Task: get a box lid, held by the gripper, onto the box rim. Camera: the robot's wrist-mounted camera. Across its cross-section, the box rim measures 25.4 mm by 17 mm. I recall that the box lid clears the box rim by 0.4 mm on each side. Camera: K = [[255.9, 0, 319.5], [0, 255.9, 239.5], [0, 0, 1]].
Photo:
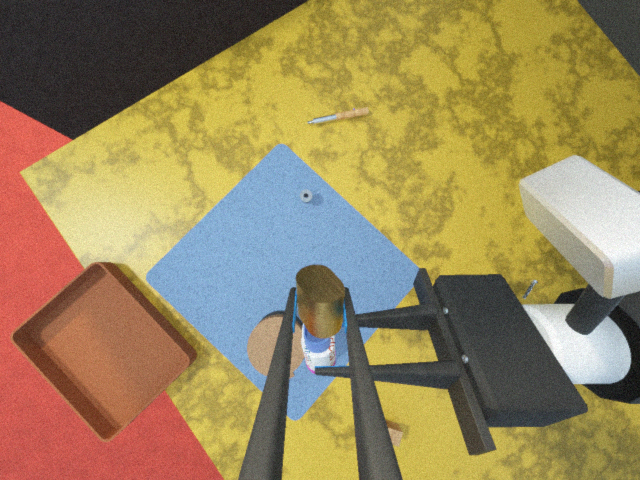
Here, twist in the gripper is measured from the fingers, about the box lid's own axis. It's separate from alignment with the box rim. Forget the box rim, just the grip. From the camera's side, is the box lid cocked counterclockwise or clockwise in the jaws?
counterclockwise
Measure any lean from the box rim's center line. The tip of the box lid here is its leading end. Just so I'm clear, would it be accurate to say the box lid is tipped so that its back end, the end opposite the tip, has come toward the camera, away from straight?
No
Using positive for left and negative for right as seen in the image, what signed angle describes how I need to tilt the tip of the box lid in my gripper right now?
-4°
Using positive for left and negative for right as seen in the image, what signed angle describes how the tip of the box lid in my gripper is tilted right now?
4°
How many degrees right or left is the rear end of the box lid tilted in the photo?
4° right.
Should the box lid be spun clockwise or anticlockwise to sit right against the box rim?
clockwise
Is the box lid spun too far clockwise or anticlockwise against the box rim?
anticlockwise
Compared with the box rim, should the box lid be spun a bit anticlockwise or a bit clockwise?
clockwise
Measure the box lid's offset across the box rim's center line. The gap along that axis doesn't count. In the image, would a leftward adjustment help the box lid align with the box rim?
Yes
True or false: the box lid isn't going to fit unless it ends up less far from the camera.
False
